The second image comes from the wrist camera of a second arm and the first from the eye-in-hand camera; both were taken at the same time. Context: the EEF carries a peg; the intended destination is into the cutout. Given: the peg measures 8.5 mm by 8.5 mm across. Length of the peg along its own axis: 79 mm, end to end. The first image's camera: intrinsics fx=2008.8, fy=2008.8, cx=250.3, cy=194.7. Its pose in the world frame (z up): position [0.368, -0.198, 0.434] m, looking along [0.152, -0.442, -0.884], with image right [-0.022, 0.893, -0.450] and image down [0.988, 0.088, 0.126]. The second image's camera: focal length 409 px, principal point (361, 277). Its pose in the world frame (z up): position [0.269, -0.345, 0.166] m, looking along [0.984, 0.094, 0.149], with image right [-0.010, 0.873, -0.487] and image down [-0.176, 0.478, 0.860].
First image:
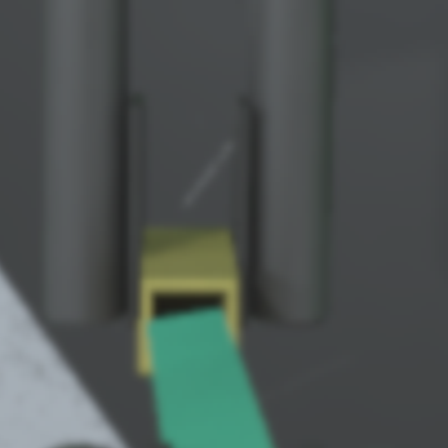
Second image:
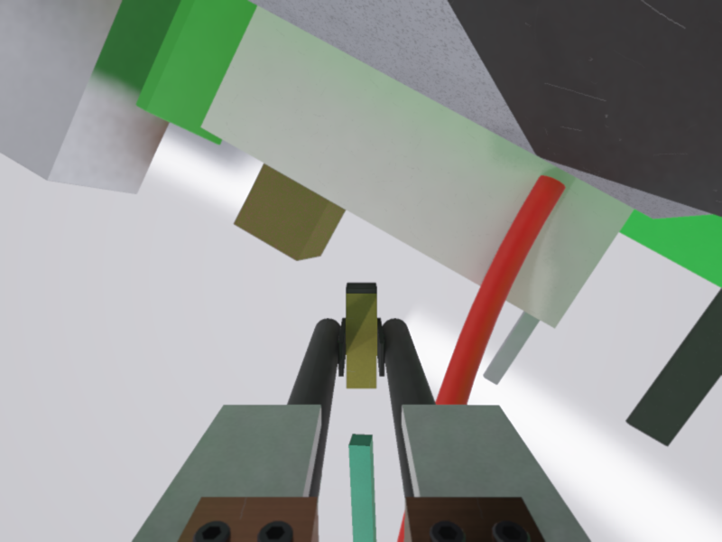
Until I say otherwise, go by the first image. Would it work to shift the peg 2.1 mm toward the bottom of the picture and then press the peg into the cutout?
Not yet. Tilt the peg's tail end 2° left, pivoting on its tip. Twist it 9° clockwise, as seen from its tail end. Then make that move, and push it straight in.
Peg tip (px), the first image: (189, 353)
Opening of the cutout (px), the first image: (189, 327)
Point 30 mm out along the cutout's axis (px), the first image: (192, 387)
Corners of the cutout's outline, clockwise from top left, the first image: (151, 289), (227, 289), (227, 364), (151, 364)
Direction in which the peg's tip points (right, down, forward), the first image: [-0.08, -0.13, 0.99]
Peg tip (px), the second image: (360, 439)
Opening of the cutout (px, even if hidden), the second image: (361, 382)
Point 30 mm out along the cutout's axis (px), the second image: (361, 452)
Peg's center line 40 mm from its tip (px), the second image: (364, 529)
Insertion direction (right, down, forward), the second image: [0.00, -0.99, -0.17]
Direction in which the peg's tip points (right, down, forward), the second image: [-0.04, -0.99, -0.15]
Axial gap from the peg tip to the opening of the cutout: 23.2 mm
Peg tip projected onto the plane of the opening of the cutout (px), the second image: (360, 385)
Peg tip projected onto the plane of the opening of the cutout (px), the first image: (187, 309)
